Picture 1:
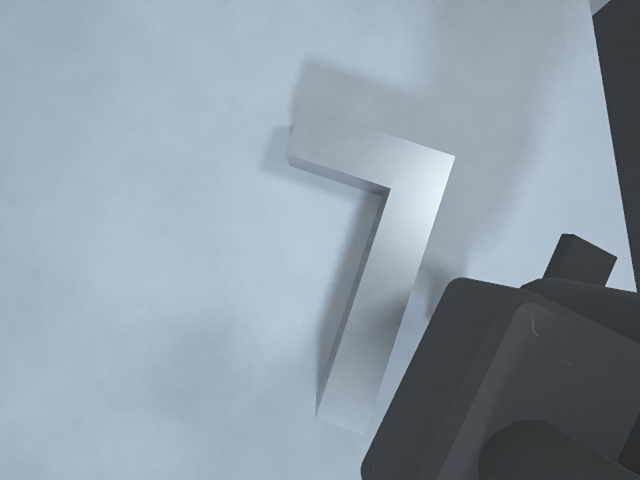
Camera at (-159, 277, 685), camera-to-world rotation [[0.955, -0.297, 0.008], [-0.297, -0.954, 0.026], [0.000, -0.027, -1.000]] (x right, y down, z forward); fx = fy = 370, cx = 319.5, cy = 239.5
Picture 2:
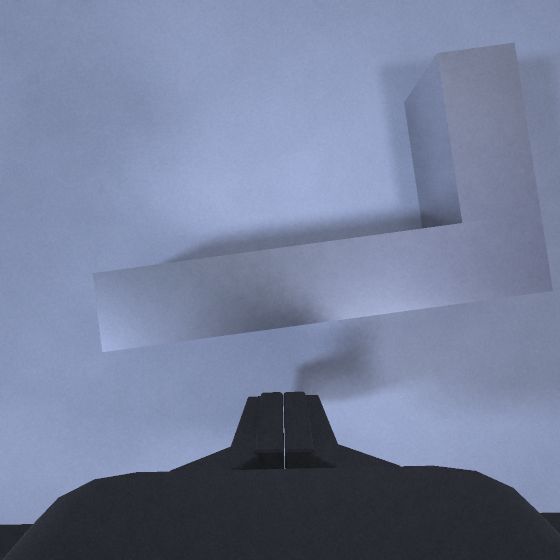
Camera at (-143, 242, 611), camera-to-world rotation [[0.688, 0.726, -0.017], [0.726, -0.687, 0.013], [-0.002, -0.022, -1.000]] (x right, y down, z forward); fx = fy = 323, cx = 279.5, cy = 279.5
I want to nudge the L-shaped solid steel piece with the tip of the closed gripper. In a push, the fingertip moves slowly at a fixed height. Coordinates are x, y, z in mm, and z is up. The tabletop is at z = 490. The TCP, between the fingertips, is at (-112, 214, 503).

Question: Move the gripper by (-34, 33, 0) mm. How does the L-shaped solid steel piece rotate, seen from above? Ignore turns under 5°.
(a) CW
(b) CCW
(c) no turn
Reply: a

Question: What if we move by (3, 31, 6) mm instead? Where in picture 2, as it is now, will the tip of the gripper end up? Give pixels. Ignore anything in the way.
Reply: (360, 357)
